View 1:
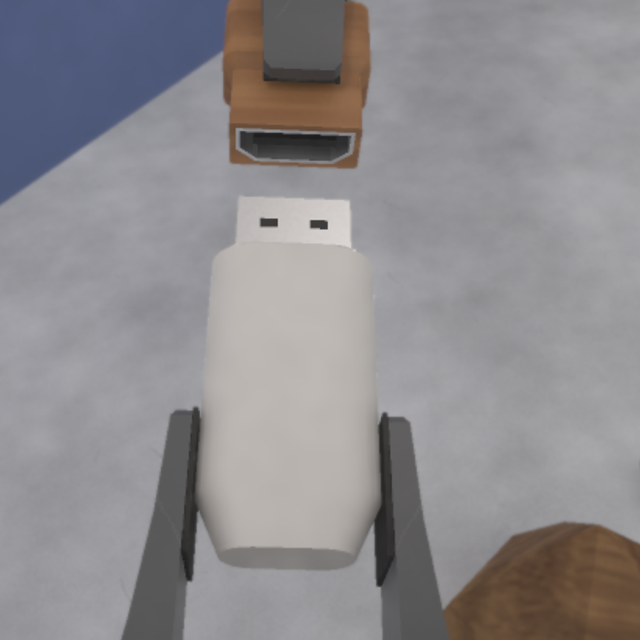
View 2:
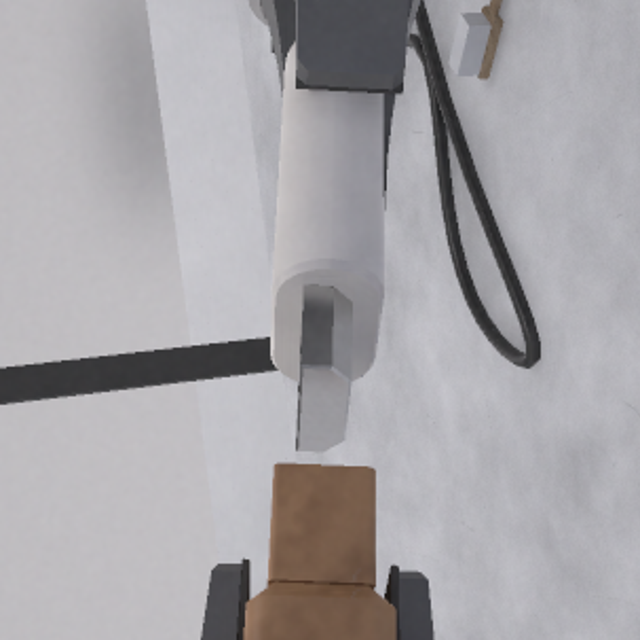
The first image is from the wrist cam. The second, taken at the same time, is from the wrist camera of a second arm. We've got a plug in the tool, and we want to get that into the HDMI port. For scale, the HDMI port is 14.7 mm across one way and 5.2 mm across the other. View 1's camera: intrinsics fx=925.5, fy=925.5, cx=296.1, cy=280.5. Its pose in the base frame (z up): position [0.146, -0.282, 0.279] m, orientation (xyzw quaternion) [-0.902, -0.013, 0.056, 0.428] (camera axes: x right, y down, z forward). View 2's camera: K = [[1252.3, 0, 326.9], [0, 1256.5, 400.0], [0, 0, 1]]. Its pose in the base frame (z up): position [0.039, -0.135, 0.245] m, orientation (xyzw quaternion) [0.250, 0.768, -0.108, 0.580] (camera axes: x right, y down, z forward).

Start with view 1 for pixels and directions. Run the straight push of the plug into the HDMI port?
Yes. It's lined up and straight, so guide it straight in.
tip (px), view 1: [293, 207]
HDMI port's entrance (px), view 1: [294, 146]
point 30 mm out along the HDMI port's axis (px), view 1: [291, 340]
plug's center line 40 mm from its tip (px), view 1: [287, 510]
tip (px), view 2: [322, 413]
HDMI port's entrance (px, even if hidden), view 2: [319, 517]
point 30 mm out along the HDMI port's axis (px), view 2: [327, 244]
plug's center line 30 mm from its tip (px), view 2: [329, 165]
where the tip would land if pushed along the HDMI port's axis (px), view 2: [319, 517]
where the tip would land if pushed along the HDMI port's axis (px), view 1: [294, 146]
